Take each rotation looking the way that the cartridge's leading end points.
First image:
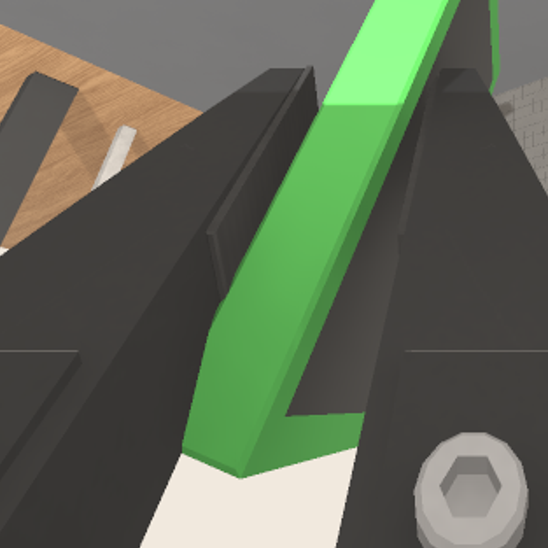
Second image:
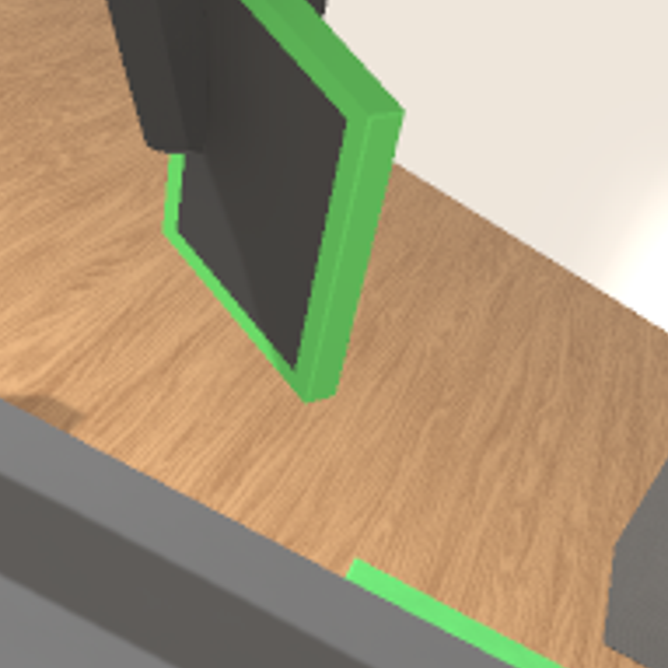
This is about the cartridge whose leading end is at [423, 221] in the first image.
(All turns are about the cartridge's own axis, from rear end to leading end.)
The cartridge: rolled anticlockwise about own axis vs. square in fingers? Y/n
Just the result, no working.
no

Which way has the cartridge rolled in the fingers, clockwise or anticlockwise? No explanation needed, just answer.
clockwise
